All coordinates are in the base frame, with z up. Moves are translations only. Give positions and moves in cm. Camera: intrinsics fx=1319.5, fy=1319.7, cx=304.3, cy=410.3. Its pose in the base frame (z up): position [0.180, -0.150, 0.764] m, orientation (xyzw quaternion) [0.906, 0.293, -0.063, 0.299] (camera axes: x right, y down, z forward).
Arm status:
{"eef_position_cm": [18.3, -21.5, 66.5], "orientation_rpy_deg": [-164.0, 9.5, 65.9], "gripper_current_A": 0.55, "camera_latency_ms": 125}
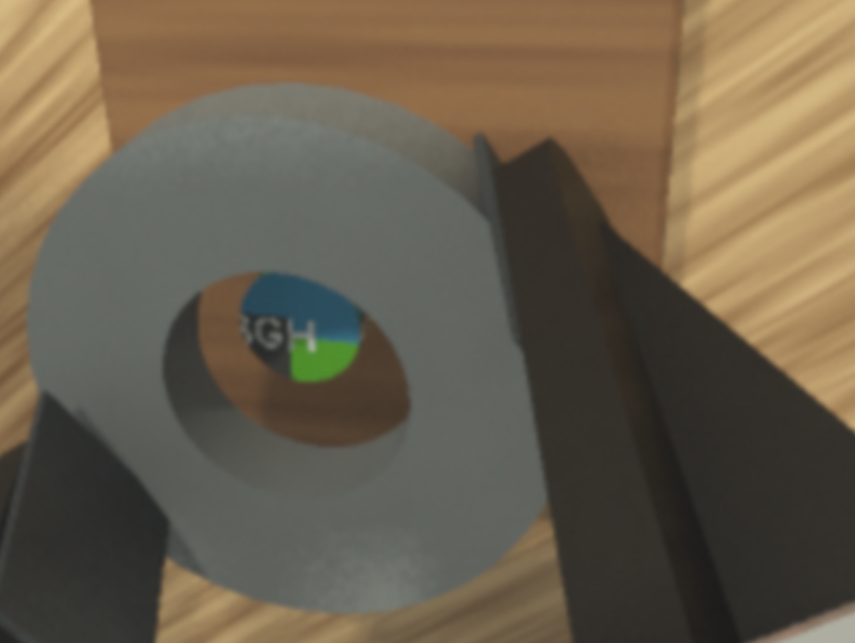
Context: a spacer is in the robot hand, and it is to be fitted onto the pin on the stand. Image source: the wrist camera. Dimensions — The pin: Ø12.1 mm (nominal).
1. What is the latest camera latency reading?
125 ms
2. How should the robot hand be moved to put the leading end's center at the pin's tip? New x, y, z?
[18.1, -21.5, 66.3]
